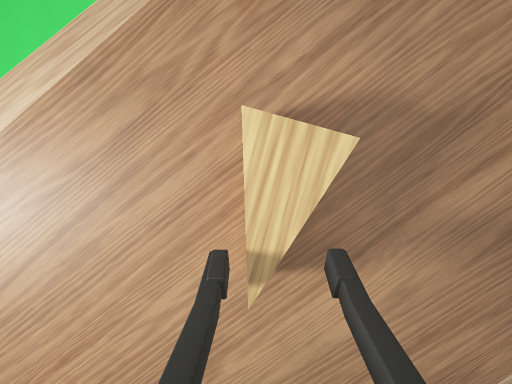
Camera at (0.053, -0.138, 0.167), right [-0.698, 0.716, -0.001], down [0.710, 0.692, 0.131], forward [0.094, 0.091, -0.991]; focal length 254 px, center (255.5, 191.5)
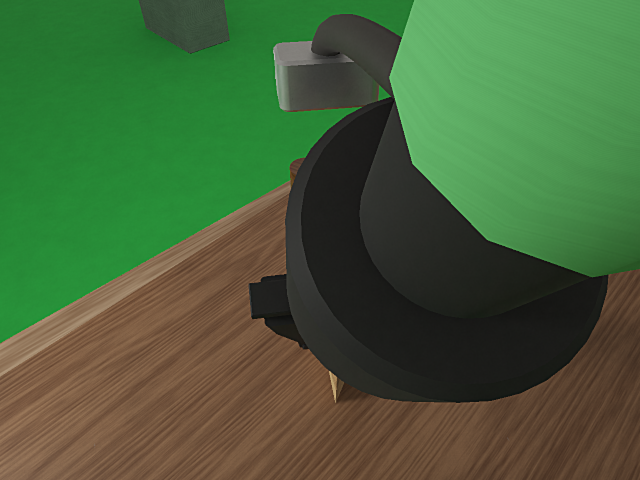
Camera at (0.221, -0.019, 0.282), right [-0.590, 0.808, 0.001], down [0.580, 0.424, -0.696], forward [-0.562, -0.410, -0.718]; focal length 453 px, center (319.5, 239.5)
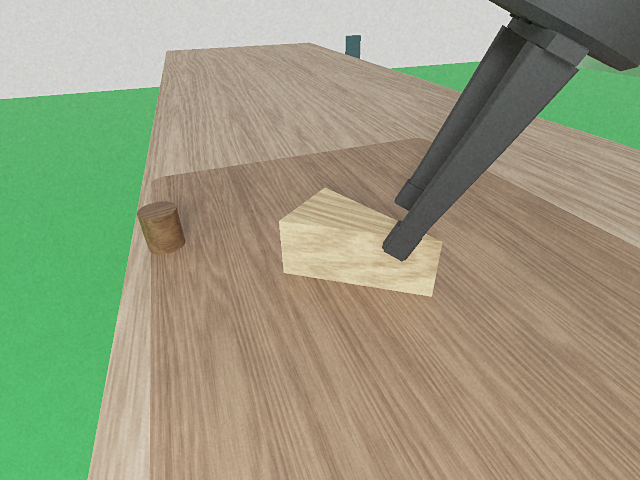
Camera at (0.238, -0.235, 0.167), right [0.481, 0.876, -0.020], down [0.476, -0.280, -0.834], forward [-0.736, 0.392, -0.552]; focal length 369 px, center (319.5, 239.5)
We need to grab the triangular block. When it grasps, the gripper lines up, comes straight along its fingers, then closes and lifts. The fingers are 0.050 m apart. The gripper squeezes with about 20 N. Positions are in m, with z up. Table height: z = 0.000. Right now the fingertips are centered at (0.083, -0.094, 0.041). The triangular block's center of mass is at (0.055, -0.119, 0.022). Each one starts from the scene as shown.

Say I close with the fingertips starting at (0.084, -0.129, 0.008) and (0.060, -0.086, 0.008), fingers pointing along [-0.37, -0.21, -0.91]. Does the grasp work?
Yes.

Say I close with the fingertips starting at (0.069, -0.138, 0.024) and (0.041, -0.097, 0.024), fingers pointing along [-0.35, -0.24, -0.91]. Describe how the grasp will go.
It's held firmly, and lifts cleanly.

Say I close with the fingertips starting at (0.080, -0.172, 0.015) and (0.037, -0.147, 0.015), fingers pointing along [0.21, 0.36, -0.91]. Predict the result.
A finger hits the triangular block on the way in.

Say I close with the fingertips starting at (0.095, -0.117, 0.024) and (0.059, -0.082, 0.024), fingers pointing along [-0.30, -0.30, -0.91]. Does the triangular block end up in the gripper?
Yes

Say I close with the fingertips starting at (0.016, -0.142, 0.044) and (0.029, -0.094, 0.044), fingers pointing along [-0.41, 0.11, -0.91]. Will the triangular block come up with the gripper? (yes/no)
no

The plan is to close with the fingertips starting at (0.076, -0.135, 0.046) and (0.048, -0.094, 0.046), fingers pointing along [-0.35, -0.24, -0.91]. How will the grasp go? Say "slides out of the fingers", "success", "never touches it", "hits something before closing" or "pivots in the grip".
slides out of the fingers

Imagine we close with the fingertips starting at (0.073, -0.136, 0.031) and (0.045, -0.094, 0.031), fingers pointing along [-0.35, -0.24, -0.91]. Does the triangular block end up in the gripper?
Yes

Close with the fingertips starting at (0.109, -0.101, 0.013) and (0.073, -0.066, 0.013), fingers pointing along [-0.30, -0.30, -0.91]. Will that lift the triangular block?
Yes.

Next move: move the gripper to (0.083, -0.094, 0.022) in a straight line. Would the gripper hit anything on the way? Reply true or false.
false
